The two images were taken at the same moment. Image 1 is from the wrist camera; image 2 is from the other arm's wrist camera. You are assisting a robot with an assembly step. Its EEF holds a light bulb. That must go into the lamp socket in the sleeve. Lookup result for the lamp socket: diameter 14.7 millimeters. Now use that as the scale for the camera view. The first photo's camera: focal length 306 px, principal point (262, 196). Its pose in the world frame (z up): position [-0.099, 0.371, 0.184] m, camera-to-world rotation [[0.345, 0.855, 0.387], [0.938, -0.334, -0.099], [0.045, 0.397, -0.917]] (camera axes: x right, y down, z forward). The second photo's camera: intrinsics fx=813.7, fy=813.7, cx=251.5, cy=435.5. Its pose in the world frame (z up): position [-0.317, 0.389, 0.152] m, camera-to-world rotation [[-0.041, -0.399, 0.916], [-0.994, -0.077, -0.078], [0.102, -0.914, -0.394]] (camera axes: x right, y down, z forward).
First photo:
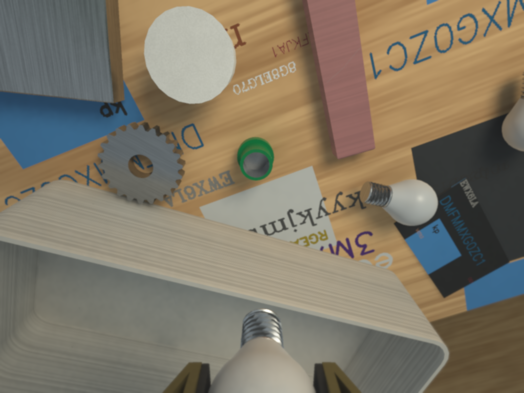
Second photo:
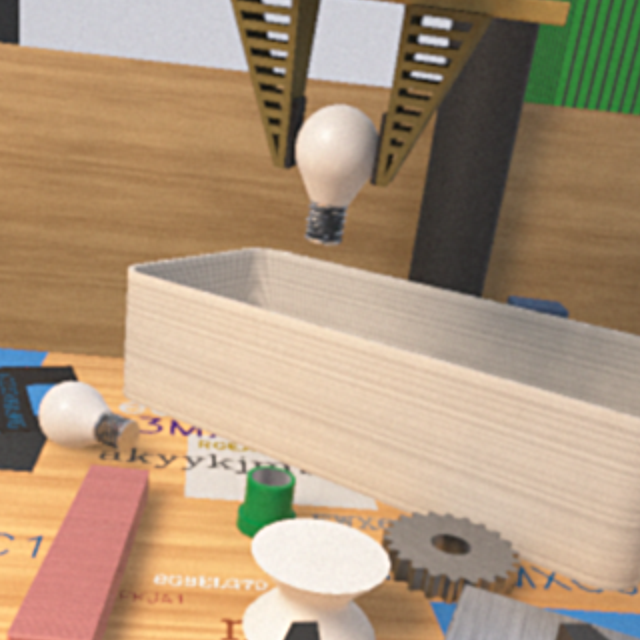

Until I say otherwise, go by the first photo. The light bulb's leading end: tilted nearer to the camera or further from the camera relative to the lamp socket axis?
further
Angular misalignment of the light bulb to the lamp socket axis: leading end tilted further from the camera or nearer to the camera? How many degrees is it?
further, 5°
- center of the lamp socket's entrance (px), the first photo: (256, 165)
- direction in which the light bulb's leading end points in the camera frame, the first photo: [0.00, -0.32, 0.95]
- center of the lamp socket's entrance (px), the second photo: (271, 477)
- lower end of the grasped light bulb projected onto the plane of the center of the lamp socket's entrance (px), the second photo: (295, 445)
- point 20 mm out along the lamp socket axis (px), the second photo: (277, 427)
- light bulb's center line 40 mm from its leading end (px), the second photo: (342, 123)
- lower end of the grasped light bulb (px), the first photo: (261, 323)
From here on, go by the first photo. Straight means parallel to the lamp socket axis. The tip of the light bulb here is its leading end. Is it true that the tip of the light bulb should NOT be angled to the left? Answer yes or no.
no
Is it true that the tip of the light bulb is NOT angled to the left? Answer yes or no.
yes
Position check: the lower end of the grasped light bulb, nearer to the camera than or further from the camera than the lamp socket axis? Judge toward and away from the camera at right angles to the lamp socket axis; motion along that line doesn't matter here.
further
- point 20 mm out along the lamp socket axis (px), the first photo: (257, 177)
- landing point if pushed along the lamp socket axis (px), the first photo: (255, 216)
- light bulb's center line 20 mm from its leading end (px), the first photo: (261, 372)
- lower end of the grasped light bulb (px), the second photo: (323, 239)
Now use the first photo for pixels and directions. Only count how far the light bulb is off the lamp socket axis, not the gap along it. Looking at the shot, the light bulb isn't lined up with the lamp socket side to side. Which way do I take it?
Right
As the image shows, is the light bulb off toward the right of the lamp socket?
No
